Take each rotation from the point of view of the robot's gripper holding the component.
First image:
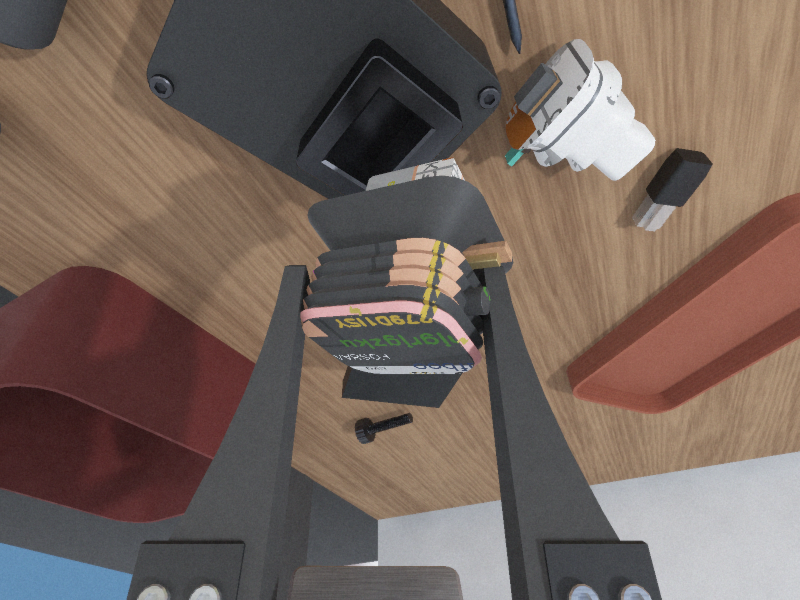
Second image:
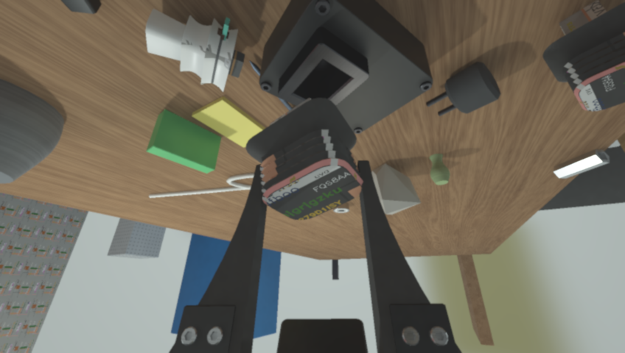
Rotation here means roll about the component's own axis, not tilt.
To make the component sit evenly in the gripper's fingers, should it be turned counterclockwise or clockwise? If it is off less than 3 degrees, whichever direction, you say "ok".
Clockwise

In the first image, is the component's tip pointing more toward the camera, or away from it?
Away

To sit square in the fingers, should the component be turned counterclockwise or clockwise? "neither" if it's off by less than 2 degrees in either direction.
Clockwise
